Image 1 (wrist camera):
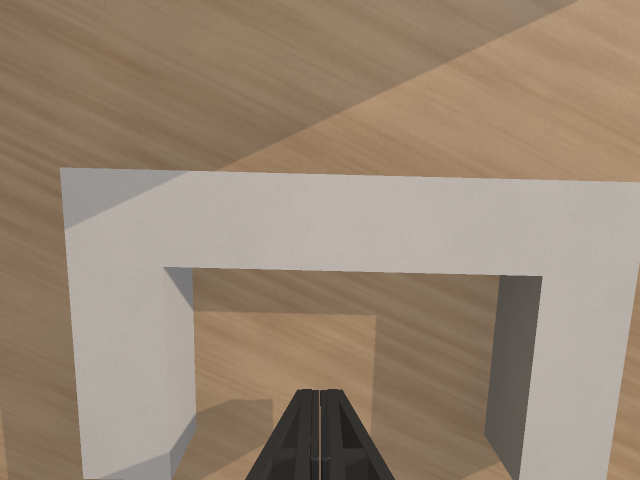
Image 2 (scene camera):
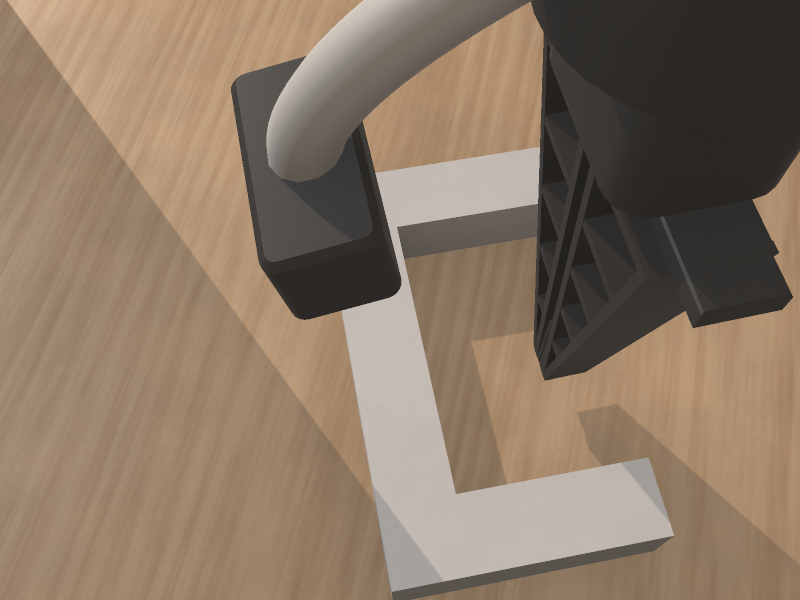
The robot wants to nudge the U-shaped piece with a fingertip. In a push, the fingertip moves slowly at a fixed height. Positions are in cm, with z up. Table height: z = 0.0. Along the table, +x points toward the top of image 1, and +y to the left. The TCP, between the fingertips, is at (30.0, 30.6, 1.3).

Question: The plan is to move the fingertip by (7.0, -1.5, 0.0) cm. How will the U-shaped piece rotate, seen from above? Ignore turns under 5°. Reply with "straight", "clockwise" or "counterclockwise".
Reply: straight

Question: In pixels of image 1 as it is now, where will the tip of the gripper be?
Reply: (378, 163)

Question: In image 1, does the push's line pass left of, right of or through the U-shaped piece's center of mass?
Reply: Through it

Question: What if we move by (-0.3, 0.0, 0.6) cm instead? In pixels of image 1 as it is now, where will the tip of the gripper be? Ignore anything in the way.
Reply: (318, 435)

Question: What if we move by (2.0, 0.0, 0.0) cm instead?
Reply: (319, 344)
